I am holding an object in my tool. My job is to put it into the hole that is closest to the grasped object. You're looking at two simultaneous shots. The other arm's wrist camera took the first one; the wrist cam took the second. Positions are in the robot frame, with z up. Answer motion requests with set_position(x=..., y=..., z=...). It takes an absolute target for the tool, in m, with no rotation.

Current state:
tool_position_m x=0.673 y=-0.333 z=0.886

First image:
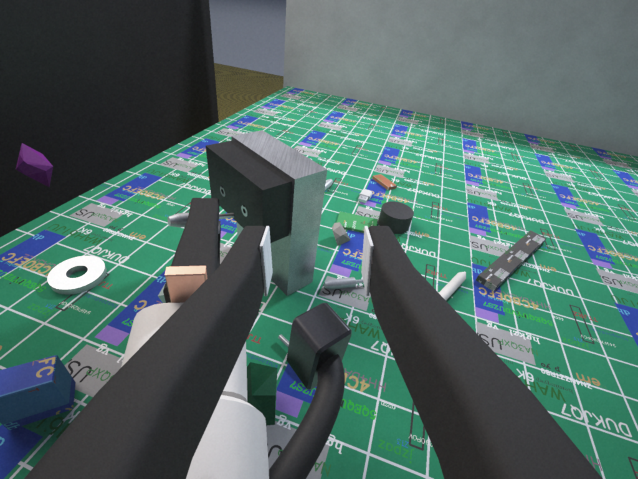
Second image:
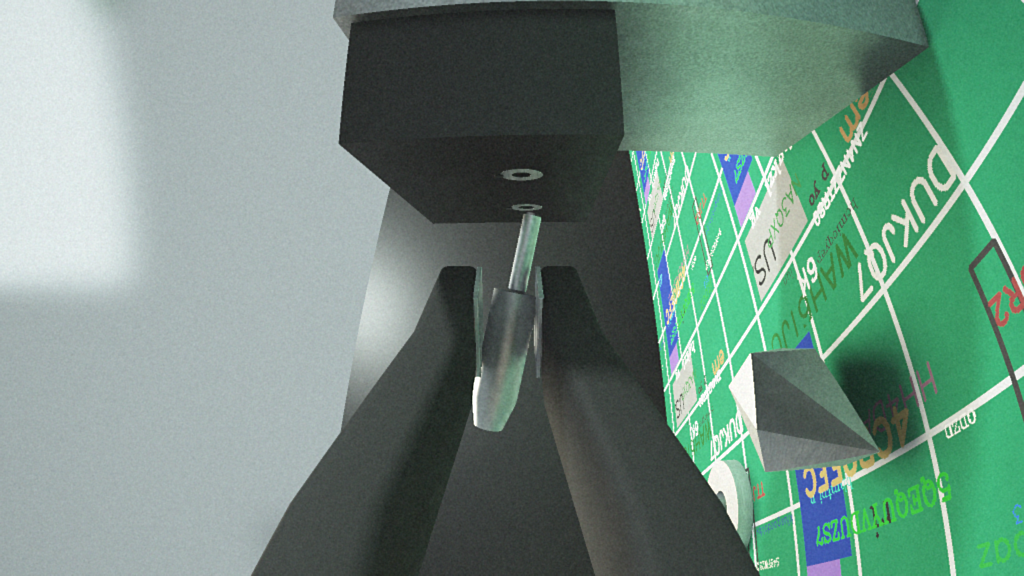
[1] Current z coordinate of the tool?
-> 0.886
